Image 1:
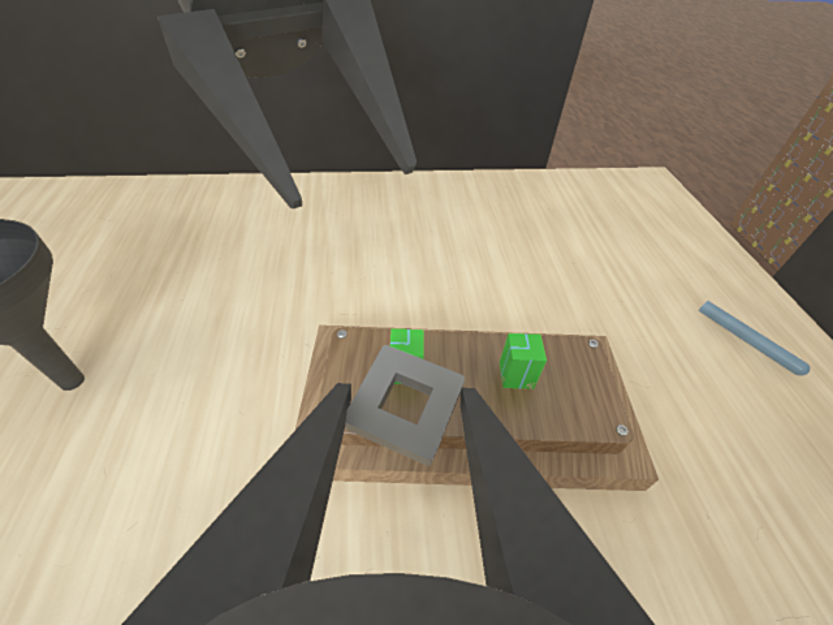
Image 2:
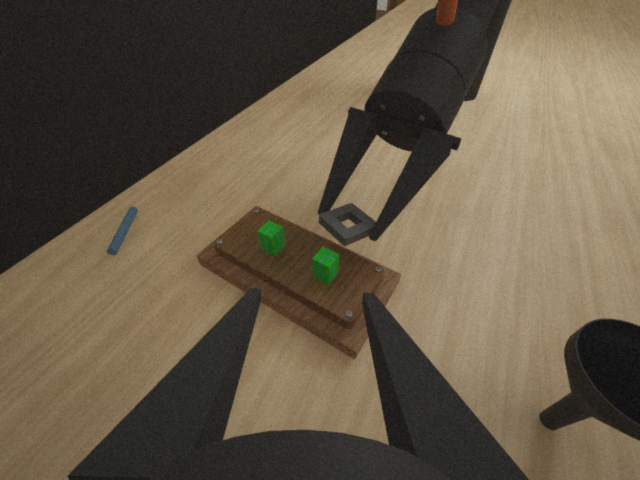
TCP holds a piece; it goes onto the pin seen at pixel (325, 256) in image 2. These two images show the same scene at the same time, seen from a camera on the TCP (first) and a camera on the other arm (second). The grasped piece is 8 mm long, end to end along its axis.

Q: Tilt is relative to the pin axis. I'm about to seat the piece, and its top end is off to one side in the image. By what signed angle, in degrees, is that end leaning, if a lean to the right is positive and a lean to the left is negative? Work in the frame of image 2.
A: 3°
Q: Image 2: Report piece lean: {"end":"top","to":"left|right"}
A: {"end":"top","to":"right"}
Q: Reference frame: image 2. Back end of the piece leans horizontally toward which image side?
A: Right
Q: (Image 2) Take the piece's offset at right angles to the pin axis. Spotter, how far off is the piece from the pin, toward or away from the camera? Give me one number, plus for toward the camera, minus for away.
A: -30 mm
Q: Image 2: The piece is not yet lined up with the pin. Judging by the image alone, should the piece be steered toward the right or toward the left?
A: Toward the left
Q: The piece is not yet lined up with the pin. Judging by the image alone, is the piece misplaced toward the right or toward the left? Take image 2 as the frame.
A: Toward the right
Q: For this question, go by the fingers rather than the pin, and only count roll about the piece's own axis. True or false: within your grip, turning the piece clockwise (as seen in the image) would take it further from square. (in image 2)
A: True
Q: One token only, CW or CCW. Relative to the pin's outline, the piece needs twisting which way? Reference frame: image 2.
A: CCW
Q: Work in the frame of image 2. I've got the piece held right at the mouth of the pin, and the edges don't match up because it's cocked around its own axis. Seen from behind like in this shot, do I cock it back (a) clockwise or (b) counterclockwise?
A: b
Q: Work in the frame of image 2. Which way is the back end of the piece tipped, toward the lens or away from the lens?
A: Away from the lens
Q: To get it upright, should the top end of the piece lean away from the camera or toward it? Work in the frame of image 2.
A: toward
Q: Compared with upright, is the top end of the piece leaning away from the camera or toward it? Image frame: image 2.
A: away
